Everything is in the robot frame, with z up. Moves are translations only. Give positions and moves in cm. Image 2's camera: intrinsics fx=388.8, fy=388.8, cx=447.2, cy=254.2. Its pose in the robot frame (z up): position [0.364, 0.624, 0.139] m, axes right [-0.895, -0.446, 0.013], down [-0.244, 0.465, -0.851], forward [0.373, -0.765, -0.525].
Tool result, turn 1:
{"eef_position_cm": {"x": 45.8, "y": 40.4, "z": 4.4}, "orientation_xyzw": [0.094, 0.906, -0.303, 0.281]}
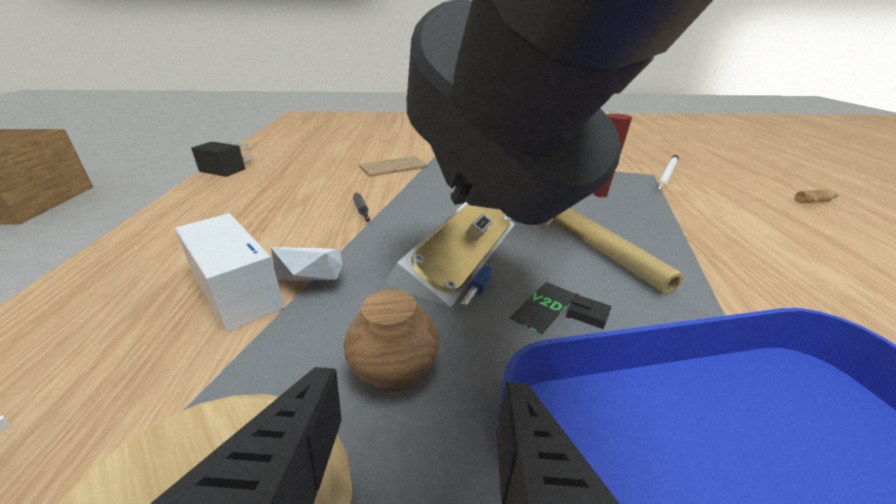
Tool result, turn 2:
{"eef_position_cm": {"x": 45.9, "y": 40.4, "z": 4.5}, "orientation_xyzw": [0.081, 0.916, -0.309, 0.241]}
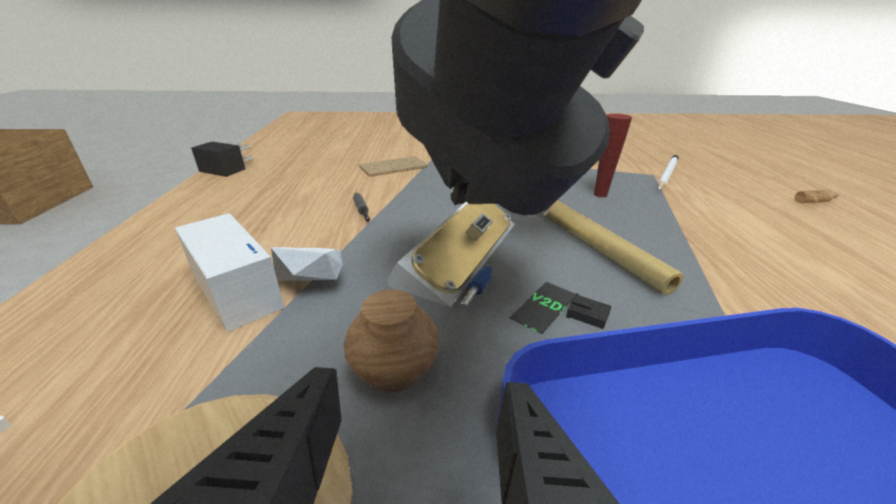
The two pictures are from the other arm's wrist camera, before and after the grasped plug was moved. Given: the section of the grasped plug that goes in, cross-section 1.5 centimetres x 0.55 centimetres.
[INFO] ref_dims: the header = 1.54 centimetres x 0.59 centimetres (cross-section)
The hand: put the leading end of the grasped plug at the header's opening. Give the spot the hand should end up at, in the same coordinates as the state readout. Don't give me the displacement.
{"x": 44.3, "y": 40.5, "z": 3.3}

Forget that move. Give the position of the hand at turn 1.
{"x": 45.8, "y": 40.4, "z": 4.4}

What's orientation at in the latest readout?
[0.081, 0.916, -0.309, 0.241]
